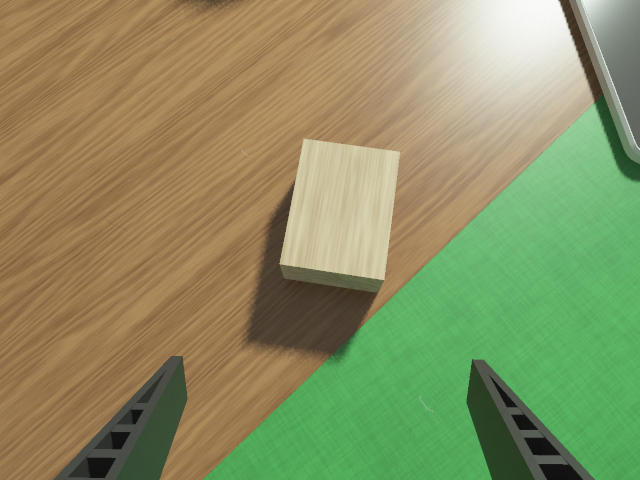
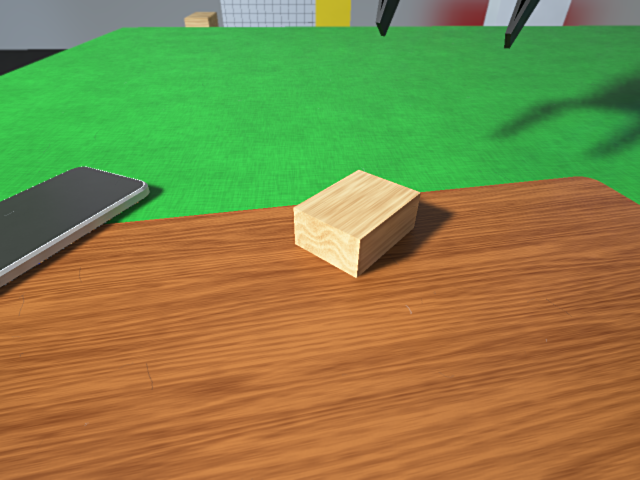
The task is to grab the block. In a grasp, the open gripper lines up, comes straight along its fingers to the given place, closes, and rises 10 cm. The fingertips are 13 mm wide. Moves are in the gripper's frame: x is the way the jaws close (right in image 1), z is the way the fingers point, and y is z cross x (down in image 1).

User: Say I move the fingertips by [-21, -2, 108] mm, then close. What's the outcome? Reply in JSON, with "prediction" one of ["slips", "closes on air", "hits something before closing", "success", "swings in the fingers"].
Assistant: {"prediction": "hits something before closing"}
